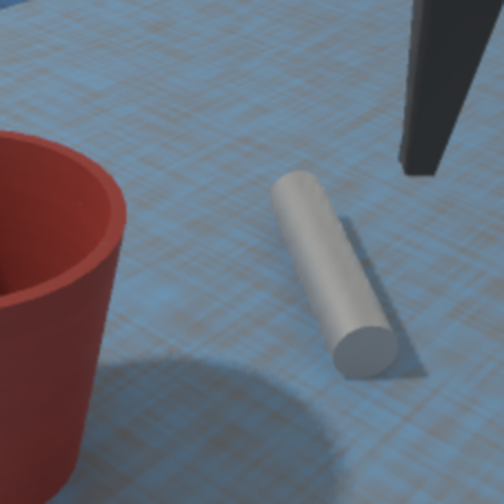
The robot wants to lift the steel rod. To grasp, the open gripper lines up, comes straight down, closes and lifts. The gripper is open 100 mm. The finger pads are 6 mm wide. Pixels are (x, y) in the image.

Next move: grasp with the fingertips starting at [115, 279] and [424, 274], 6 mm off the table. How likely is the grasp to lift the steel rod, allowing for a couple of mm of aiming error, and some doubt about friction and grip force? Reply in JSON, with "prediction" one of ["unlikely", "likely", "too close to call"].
{"prediction": "likely"}
